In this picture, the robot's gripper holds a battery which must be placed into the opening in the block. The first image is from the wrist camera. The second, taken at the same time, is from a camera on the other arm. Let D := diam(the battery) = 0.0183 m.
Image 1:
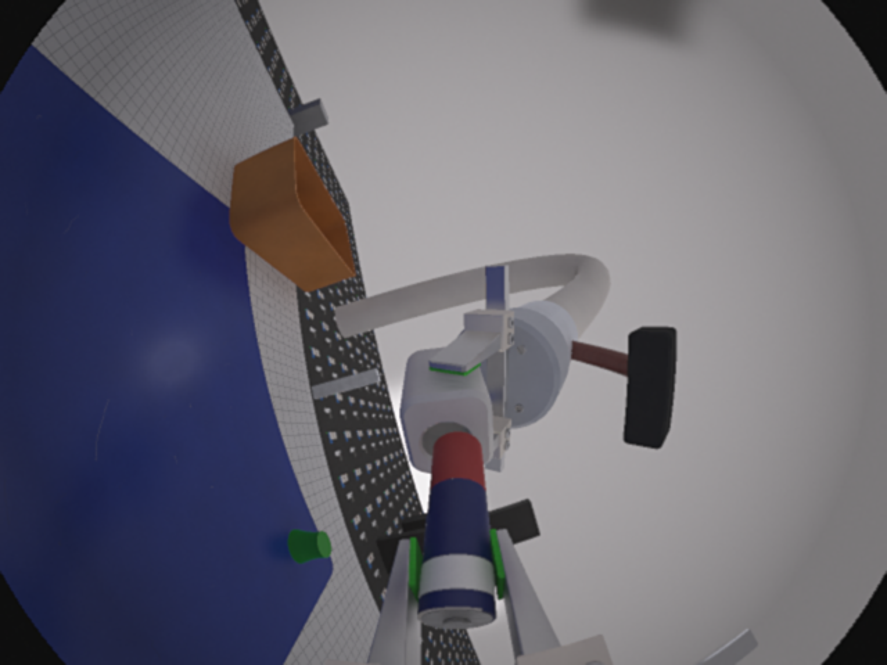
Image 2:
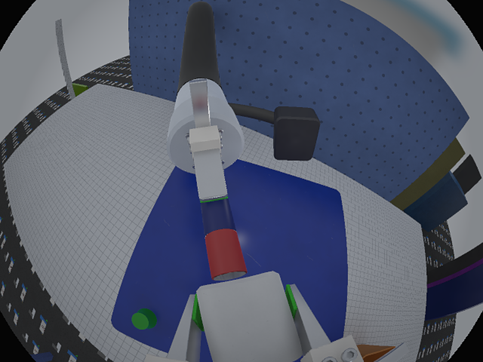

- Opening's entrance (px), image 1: (446, 443)
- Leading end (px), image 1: (457, 449)
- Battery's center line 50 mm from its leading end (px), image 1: (457, 569)
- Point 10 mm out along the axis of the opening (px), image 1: (447, 461)
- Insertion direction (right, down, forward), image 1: [-0.04, -0.33, 0.94]
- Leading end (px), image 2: (229, 276)
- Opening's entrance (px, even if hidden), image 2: (232, 283)
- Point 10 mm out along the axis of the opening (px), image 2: (228, 265)
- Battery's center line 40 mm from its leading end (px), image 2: (216, 212)
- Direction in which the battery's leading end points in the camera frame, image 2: [0.24, 0.71, -0.67]
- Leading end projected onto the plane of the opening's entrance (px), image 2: (231, 283)
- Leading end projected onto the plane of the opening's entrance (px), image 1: (456, 444)
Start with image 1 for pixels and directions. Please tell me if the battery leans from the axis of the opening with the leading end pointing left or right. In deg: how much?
Right, 4 degrees
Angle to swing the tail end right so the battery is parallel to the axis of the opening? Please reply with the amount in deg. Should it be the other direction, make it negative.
4
